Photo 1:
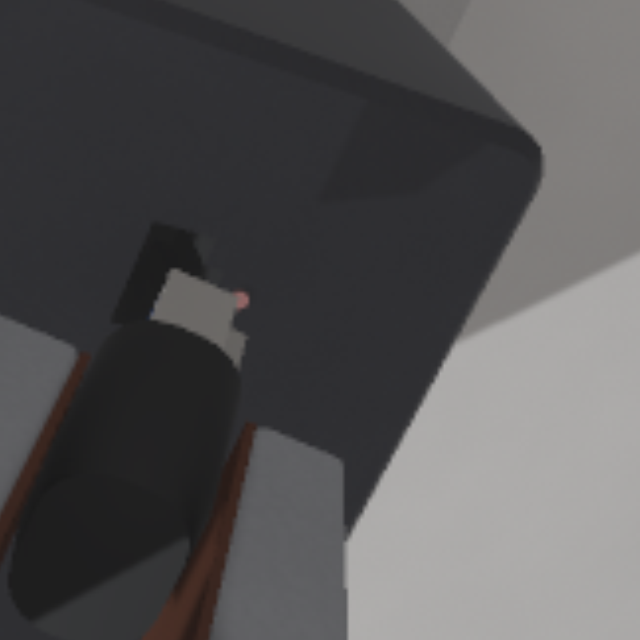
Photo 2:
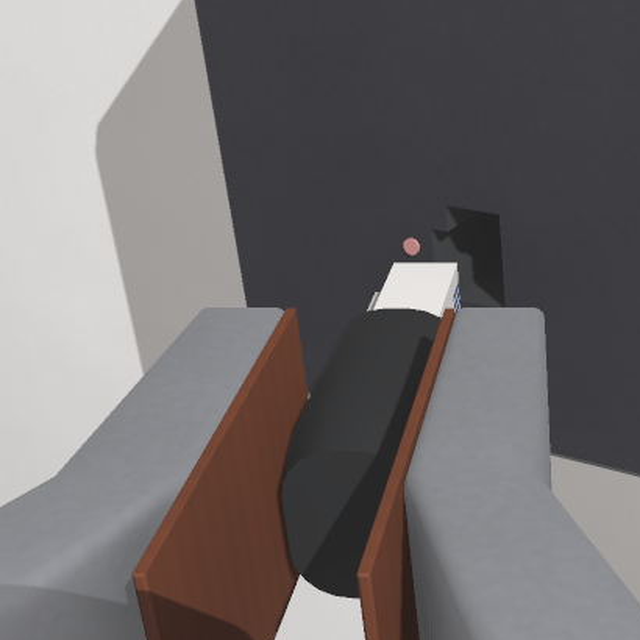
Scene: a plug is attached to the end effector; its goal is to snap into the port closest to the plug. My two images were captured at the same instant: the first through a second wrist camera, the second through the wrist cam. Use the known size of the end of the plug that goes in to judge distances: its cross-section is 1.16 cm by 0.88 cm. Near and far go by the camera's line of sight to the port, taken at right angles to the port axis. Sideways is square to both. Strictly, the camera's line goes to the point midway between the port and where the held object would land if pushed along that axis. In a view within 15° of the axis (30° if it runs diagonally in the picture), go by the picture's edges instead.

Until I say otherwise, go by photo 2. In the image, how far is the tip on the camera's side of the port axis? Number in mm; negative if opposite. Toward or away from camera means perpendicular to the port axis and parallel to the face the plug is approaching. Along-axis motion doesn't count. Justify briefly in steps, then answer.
Photo 2: tip at (430,311), port at (475,257)
Photo 1: tip at (182,332), port at (163,280)
Let g be the gap along the axis, d the offset away from photo 2's camera, and s the offset downward in photo 2
s ≈ 1.5 mm
In photo 2 it looks 7.3 mm out along the axis: 0.64 g + 0.77 d - 0.01 s = 7.3
In photo 1 it looks -0.3 mm across the axis (right is positive): 1.0 d - 0.01 s = -0.3
Solving: g = 11.8 mm, d = -0.3 mm
So: 0.3
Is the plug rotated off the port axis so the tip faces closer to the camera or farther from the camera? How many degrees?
farther, 18 degrees
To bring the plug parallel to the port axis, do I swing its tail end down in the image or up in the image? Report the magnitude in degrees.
up, 14 degrees
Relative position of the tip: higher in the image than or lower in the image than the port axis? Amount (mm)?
lower, 1.5 mm
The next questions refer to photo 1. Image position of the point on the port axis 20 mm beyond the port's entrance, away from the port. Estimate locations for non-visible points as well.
(211,392)
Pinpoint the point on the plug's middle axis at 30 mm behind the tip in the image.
(119,503)
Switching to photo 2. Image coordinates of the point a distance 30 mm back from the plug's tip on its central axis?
(373,471)
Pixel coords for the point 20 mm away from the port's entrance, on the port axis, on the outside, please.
(375,337)
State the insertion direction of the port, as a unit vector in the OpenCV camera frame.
[0.39, -0.42, 0.82]
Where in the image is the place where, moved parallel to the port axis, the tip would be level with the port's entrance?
(485,266)
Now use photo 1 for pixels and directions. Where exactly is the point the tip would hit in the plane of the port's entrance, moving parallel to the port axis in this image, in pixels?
(155,270)
